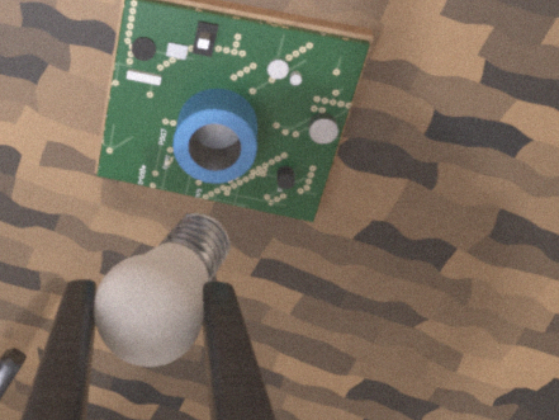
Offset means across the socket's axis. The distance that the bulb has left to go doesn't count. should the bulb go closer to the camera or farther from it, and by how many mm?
closer to the camera, 0.8 mm
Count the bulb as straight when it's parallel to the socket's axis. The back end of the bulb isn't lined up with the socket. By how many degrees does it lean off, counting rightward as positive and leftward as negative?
-19°
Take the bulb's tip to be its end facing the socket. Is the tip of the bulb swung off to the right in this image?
Yes.
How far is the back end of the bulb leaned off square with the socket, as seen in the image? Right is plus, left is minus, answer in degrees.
-19°
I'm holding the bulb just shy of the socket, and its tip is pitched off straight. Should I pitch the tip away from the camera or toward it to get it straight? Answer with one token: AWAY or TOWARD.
AWAY
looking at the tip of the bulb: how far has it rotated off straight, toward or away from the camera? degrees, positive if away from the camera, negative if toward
-3°
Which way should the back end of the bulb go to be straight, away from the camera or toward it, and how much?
Toward the camera, 3 degrees.
